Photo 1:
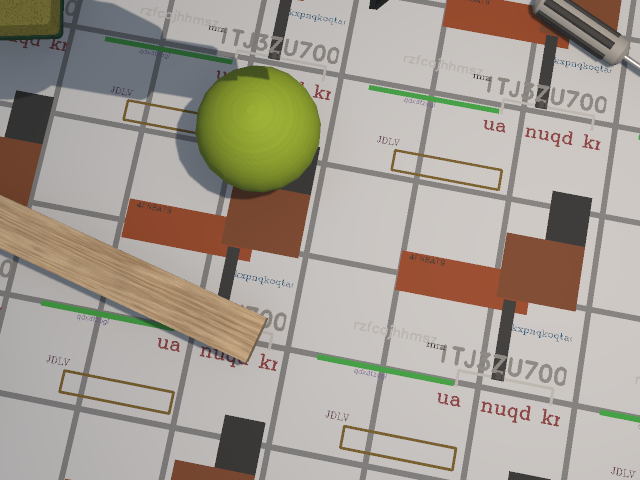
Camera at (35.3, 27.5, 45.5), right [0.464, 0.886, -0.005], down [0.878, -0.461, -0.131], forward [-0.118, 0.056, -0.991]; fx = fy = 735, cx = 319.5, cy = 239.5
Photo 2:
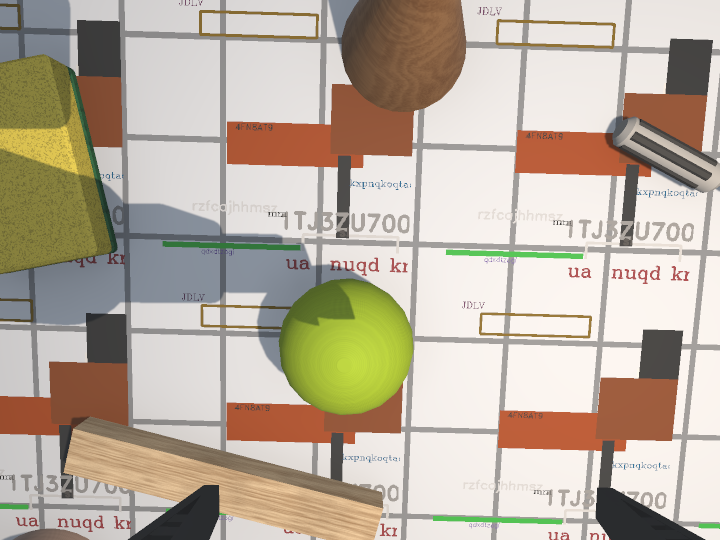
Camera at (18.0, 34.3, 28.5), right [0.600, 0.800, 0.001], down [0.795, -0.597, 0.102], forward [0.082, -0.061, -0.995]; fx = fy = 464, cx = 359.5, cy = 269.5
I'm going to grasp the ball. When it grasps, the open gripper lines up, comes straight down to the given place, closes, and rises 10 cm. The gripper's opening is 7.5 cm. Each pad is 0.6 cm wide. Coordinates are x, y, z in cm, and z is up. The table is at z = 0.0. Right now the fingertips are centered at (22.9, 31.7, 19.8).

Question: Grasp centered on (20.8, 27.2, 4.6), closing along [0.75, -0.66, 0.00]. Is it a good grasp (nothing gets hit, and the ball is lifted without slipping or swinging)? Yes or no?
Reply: No
